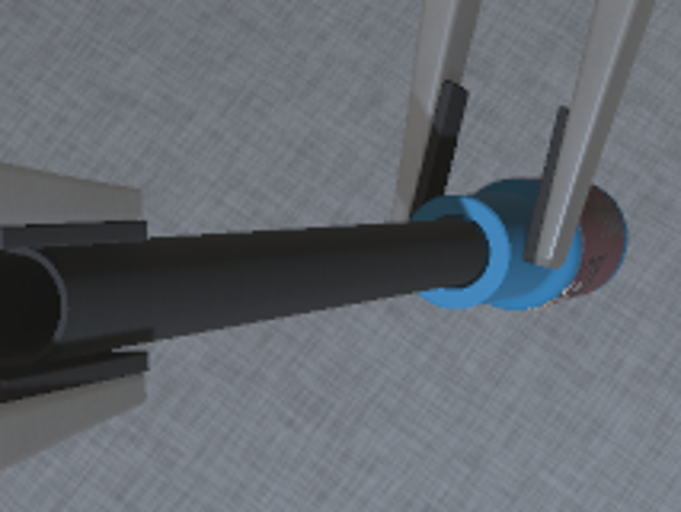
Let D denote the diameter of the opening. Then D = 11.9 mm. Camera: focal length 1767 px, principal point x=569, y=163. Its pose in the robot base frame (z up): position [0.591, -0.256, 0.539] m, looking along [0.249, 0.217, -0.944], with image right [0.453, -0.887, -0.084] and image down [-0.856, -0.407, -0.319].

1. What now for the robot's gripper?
It's lined up and straight, so slide it straight in.

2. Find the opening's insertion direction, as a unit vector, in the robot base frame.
[0.34, 0.00, -0.94]

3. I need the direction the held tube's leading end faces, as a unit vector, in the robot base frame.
[0.34, 0.00, -0.94]

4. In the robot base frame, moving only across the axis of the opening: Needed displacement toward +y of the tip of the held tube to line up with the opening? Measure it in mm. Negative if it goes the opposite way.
0
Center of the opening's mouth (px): x=453, y=252
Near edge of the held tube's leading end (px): x=485, y=248
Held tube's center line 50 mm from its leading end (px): x=338, y=266
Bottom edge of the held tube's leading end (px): x=457, y=285
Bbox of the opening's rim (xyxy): [417, 213, 490, 290]
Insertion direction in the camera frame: [0.23, 0.01, 0.97]
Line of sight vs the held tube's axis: 17 deg
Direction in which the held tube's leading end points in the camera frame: [0.23, 0.01, 0.97]
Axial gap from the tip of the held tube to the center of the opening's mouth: 0 mm
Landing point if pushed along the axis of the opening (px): x=453, y=252
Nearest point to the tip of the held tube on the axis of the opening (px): x=453, y=252
